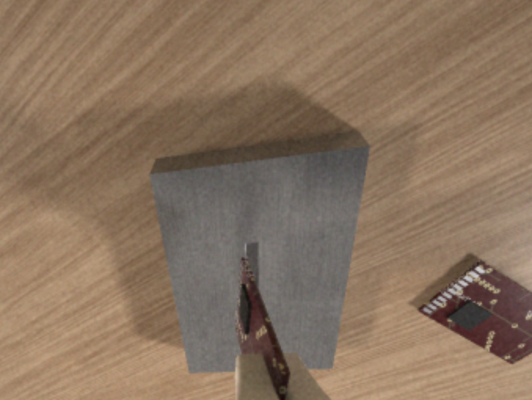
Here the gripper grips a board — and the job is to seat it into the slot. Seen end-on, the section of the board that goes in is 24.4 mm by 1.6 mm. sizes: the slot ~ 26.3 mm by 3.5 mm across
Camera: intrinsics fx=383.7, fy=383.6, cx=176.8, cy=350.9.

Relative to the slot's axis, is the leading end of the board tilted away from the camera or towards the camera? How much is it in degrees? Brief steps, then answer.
If it were straight, the board would be seen about 36° from end-on
It's seen about 30° from end-on
Its back end leans 36 - 30 = 6° towards the camera, so its leading end points away from the camera
Final answer: 6 degrees away
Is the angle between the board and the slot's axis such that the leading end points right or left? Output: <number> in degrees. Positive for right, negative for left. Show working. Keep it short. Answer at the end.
Leading end at (240, 294)
20 mm back along its center line: (251, 330)
If it were straight, that would be at (241, 337)
The difference has a component of 10.3 px right
At about 3.77 px/mm, that's 10.3 / 3.77 = 2.7 mm
Its back end leans asin(2.7 / 20) = 8° that way, so its leading end points left
Final answer: -8
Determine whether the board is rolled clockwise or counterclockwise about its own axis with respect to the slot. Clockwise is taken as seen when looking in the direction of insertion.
clockwise
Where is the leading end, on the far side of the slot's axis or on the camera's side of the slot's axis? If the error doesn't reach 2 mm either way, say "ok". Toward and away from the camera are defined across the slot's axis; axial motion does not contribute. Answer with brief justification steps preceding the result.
Leading end at (240, 294), slot at (253, 279)
Gap along the axis ≈ 11.7 mm
Pushed straight in, it lands at (240, 273)
Its miss has a component of 7.6 px towards the camera
Scale that way ≈ 2.56 px/mm
Offset = 7.6 / 2.56 = 3.0 mm
Final answer: camera's side
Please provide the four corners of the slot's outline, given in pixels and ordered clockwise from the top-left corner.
(246, 244), (257, 243), (258, 310), (248, 311)
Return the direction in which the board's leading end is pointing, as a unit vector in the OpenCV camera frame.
[-0.01, -0.61, 0.79]
